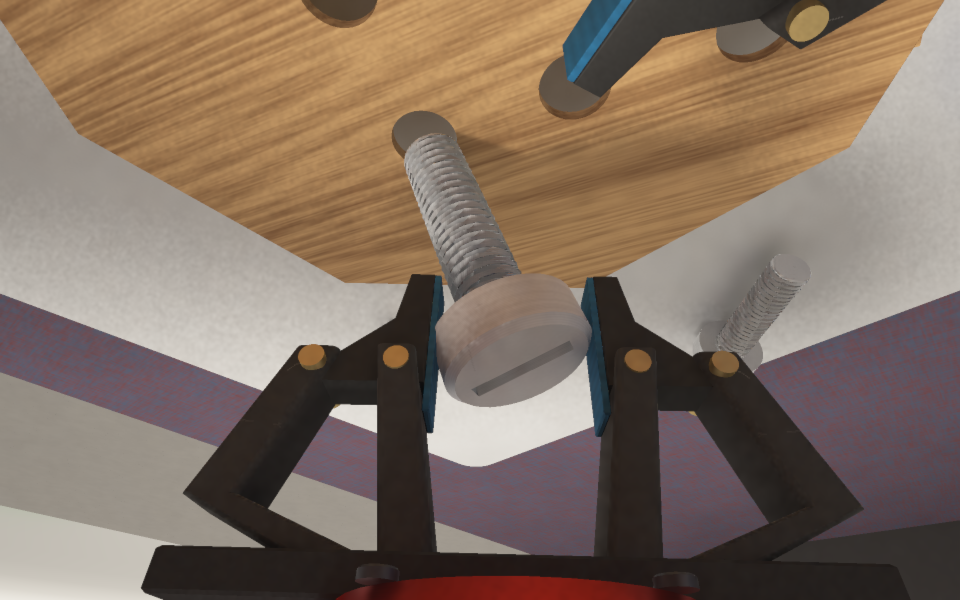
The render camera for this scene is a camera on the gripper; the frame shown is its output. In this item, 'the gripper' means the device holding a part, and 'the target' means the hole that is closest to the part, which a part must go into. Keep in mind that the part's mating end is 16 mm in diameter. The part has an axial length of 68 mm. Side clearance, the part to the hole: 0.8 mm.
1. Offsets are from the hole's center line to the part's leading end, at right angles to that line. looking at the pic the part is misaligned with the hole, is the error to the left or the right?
to the right

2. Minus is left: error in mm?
2.6 mm

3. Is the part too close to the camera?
No.

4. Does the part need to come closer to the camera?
Yes.

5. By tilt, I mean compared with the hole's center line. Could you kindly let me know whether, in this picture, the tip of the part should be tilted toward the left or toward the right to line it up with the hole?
The tip should be tilted toward the right.

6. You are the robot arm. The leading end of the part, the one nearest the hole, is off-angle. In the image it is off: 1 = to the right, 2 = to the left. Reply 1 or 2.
2
